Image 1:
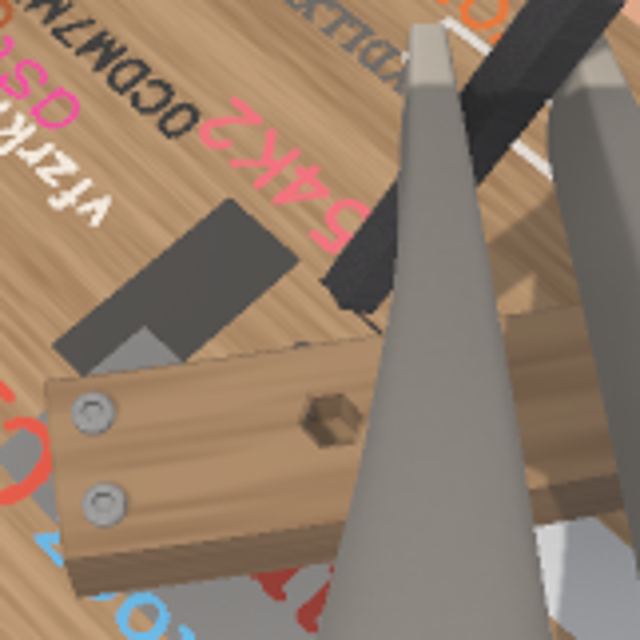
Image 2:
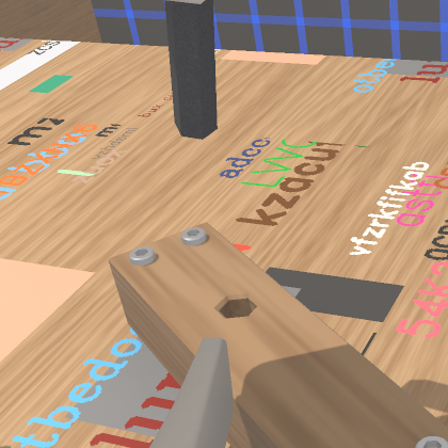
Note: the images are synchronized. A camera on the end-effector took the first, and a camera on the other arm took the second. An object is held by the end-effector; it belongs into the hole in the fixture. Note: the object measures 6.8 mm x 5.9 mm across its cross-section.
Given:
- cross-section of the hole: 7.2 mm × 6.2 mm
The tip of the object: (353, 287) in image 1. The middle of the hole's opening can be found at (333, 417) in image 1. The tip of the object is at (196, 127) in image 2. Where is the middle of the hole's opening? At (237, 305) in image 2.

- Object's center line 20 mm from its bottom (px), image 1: (441, 175)
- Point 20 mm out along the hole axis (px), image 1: (343, 345)
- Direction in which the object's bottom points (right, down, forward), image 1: [-0.32, 0.57, 0.75]
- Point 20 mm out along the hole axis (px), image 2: (216, 208)
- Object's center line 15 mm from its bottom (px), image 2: (191, 44)
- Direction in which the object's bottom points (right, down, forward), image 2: [-0.12, 0.56, 0.82]
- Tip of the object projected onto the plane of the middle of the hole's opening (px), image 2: (234, 306)
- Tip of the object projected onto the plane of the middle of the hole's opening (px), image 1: (334, 422)
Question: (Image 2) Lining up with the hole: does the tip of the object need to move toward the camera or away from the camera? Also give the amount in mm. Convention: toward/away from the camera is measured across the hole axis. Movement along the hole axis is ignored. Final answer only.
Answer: Away, 0.2 mm
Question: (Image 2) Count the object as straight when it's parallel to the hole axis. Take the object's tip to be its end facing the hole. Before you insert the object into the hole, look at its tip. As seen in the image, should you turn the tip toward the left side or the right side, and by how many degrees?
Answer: The right side, 7.0 degrees
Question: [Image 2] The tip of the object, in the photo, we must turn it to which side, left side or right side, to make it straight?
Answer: right
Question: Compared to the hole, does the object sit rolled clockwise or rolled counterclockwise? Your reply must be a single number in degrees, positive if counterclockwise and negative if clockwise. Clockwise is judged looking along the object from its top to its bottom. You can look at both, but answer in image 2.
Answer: -9.1
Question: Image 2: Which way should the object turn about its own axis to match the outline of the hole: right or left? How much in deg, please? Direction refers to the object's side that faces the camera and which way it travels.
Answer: Right, 9.1 deg
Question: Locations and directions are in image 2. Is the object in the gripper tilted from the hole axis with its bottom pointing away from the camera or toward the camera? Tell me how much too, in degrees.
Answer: Away, 18.0 deg
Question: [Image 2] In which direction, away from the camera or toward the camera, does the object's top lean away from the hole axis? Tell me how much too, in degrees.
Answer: Toward, 18.0 deg
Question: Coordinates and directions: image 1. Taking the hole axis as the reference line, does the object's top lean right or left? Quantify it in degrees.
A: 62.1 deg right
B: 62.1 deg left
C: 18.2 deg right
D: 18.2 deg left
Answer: C
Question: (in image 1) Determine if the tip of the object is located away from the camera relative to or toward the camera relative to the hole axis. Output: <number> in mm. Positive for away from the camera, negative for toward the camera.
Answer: -0.6
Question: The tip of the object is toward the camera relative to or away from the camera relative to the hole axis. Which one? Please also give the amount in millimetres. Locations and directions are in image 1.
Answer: Toward, 0.6 mm
